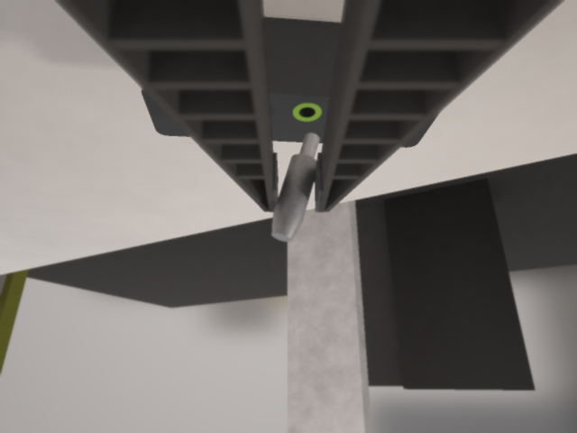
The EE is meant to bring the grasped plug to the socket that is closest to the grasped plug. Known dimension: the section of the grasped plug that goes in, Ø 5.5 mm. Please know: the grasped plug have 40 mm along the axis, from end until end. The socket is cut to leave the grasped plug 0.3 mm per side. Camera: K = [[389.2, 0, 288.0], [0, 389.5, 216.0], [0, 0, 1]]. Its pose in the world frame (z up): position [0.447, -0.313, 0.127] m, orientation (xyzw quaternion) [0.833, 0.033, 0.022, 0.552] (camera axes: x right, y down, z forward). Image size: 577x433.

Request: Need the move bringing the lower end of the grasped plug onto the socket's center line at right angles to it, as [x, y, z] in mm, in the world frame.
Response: [-1.8, -0.7, 0.0]
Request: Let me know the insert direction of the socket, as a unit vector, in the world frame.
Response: [0.00, 0.00, -1.00]
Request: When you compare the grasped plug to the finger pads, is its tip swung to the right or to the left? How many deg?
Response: Right, 16°
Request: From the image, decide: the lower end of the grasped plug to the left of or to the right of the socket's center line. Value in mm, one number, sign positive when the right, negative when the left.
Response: 2
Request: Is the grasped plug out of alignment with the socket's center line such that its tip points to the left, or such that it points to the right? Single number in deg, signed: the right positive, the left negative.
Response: 16
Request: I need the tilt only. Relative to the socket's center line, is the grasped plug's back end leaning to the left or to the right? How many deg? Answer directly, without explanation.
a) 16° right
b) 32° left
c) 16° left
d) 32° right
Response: c
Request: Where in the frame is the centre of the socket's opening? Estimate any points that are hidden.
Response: (307, 112)
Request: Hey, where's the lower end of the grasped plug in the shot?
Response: (312, 135)
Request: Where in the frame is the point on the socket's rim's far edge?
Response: (307, 117)
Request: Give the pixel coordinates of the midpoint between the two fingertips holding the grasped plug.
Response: (296, 194)
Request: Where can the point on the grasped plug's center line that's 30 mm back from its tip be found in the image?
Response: (289, 210)
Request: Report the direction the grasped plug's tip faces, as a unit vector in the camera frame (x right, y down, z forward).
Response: [0.28, -0.89, 0.35]
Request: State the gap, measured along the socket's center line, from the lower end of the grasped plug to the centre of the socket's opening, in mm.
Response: 11 mm
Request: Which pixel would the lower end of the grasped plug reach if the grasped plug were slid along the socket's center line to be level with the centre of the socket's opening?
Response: (312, 111)
